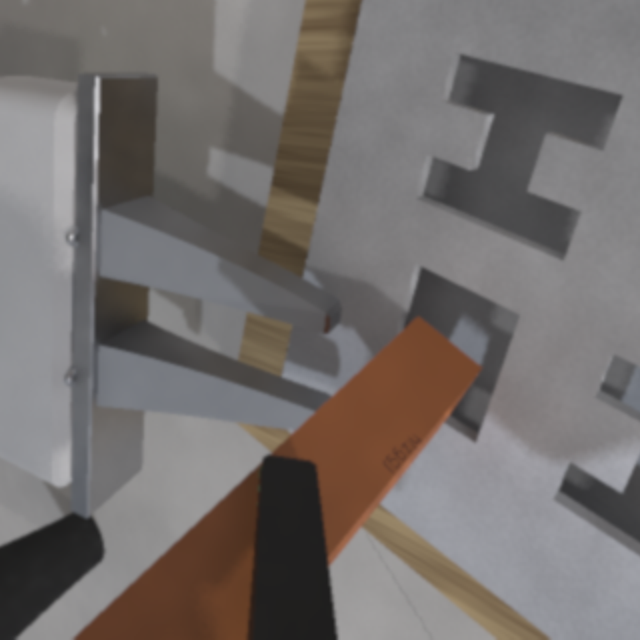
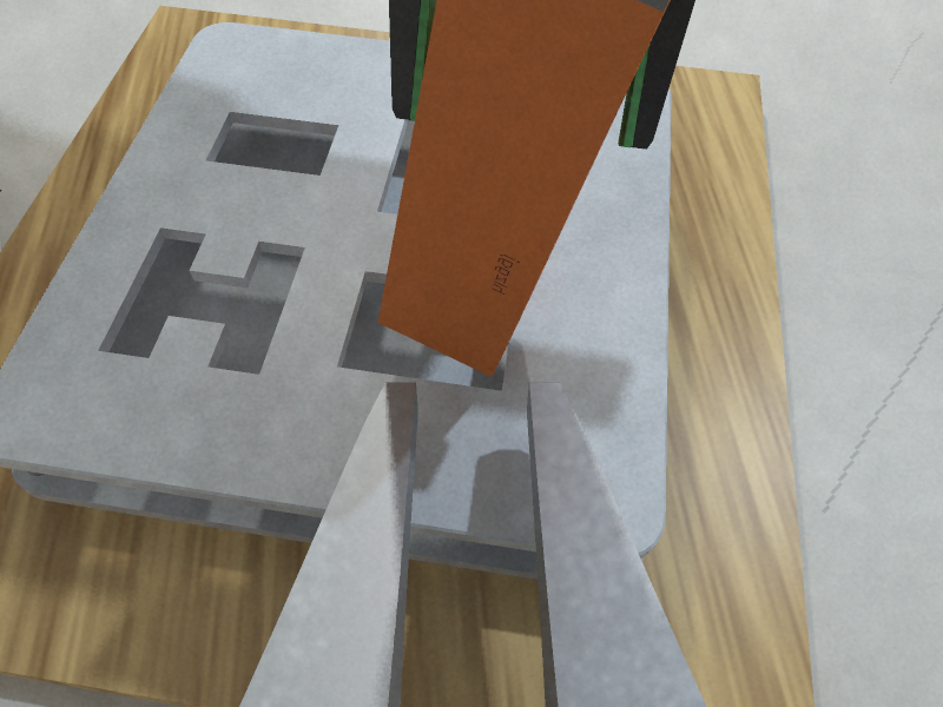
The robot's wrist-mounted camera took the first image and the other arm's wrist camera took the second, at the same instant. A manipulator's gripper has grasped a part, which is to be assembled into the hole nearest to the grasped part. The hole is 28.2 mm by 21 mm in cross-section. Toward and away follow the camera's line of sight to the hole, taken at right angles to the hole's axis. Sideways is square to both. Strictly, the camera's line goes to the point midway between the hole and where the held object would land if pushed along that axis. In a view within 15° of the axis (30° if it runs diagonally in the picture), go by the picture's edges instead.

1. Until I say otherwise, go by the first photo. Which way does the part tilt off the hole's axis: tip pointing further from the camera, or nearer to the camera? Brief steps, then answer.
If it were straight, the part would be seen about 37° from end-on
It's seen about 46° from end-on
Its back end leans 46 - 37 = 9° further from the camera, so its tip points nearer to the camera
Answer: Nearer

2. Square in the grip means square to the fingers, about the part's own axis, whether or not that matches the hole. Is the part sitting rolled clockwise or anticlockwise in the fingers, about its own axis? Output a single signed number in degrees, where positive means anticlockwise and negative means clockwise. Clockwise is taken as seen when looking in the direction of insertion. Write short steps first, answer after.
Across its tip, its midline runs from (404,351) to (456,395)
Square in the fingers, that would run from (402,356) to (458,390)
So it's rolled about 14° clockwise
Answer: -14

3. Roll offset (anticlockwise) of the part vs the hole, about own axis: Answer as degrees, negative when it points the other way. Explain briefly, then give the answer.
Across its tip, its midline runs from (404,351) to (456,395)
Matched to the hole, that would run from (402,356) to (458,390)
So it's rolled about 14° clockwise
Answer: -14

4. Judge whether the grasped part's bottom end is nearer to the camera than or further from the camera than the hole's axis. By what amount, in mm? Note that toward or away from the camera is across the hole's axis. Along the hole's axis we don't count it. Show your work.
The first photo: tip at (430,373), hole at (445,352)
The second photo: tip at (450,322), hole at (430,328)
Let g be the gap along the axis, d the offset away from the first photo's camera, and s the offset downward in the first photo
s ≈ 1.1 mm
In the first photo it looks 4.8 mm out along the axis: 0.57 g + 0.82 d - 0.01 s = 4.8
In the second photo it looks 0.8 mm out along the axis: 0.57 g - 0.52 d + 0.64 s = 0.8
Solving: g = 3.4 mm, d = 3.5 mm
Answer: Further, 3.5 mm

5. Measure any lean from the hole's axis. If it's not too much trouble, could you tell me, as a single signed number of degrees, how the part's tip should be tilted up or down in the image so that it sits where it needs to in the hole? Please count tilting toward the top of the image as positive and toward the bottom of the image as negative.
-5°
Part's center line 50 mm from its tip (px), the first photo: (244,575)
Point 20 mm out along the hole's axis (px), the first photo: (392,395)
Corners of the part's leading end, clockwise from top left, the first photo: (422,319), (478,364), (436,424), (388,380)
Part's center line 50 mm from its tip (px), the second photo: (529,85)
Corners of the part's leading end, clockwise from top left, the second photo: (414,274), (513,321), (487,373), (384,324)
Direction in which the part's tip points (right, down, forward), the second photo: [-0.21, 0.51, 0.83]
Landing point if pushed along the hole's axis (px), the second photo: (450,333)
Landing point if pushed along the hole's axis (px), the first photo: (437,366)
